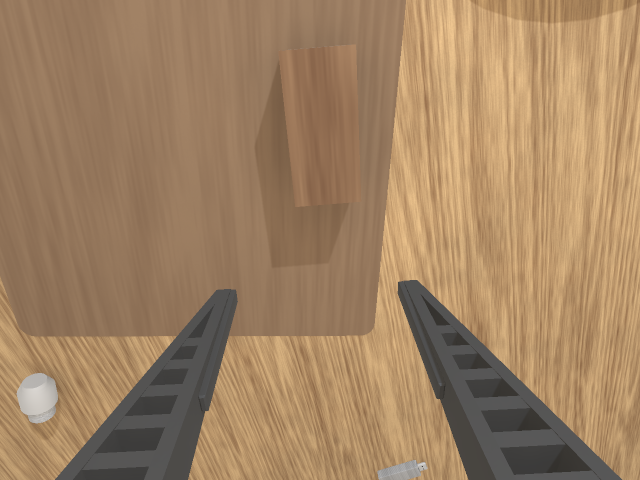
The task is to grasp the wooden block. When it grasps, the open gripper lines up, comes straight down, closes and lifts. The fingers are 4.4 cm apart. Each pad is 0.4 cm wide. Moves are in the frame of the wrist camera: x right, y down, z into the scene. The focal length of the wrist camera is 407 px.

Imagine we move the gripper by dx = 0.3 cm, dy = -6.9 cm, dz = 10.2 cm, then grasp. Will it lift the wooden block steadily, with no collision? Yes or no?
Yes

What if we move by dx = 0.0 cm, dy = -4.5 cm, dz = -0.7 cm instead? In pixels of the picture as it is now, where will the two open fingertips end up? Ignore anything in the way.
(231, 121) and (402, 113)
